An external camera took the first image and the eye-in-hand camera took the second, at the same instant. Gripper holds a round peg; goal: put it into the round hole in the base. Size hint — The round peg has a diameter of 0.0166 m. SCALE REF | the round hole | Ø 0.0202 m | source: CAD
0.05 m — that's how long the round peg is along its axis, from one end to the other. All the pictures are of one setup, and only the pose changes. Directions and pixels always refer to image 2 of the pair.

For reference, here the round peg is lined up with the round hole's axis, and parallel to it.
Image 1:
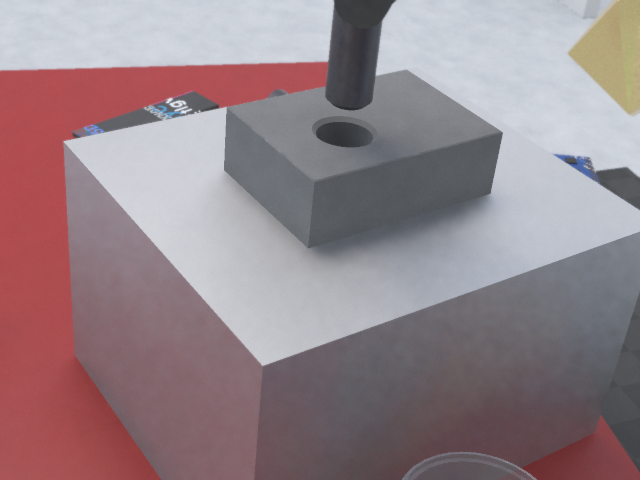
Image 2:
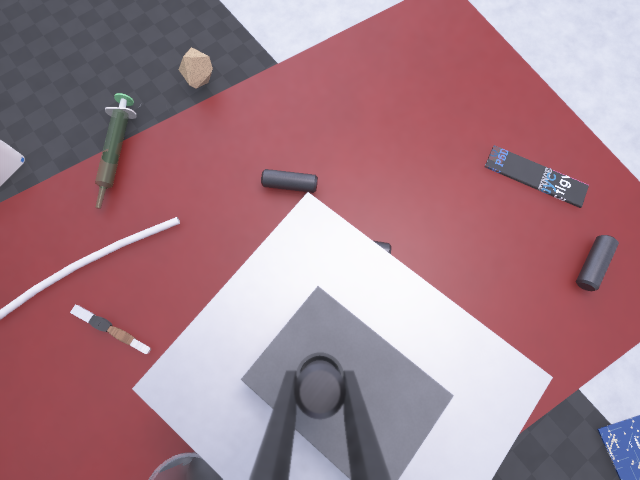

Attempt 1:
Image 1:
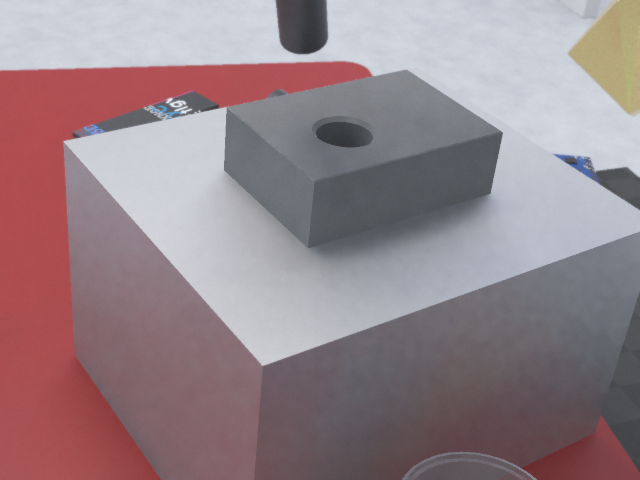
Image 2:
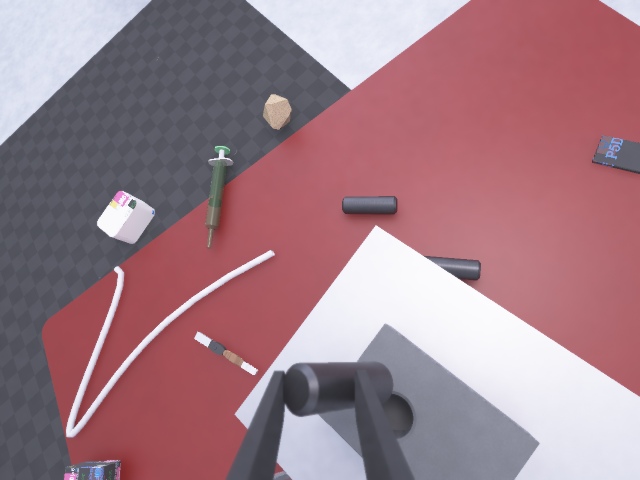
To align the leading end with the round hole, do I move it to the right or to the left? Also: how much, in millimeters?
0.6 mm right

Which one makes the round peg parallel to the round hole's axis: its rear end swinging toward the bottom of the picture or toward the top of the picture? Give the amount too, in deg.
0°

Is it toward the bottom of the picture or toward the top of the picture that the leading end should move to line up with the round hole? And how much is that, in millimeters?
17.5 mm down
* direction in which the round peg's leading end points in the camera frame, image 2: [0.65, 0.23, 0.72]

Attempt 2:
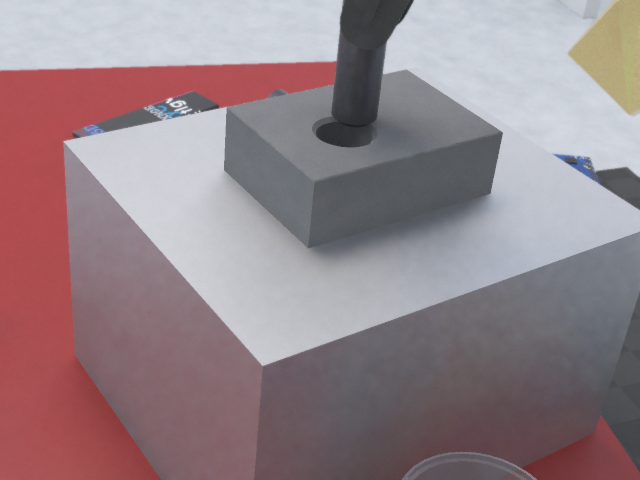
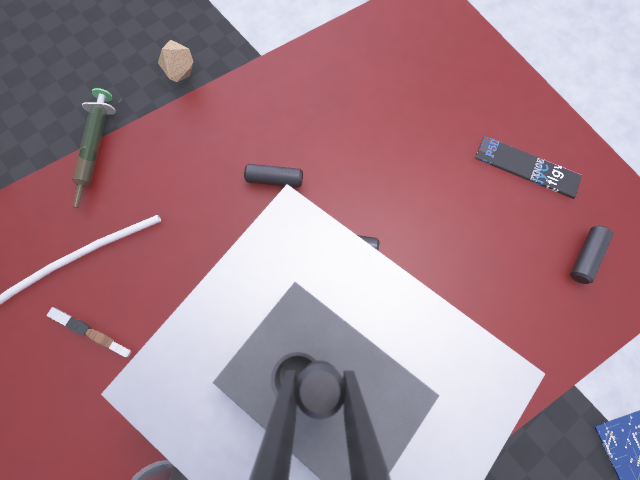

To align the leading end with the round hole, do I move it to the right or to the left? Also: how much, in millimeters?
10.2 mm left

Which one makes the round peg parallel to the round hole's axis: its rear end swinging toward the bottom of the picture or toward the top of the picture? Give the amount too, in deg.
0°

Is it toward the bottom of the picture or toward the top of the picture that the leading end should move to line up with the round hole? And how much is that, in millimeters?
0.2 mm up
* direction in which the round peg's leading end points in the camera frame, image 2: [0.00, 0.29, 0.96]

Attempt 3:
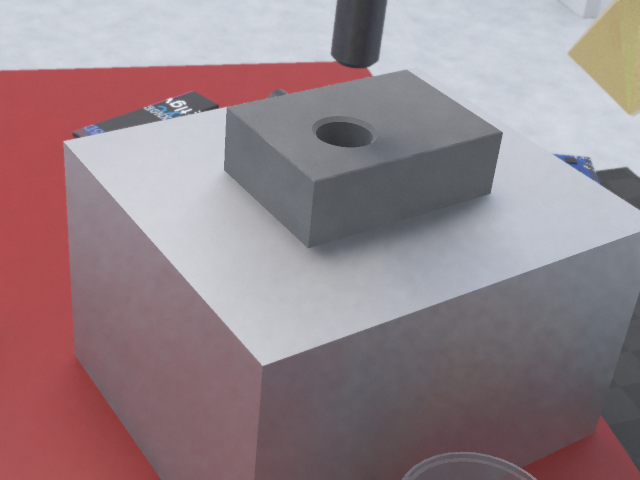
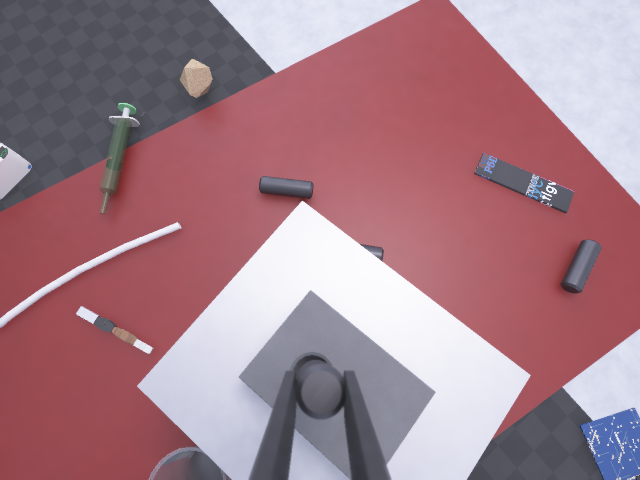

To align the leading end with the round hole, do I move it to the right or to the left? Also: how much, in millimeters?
2.2 mm left

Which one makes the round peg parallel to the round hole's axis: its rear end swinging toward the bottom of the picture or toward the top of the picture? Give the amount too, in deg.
0°

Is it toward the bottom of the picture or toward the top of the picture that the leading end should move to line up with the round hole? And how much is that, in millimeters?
0.1 mm down
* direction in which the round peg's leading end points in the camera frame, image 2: [-0.05, 0.28, 0.96]
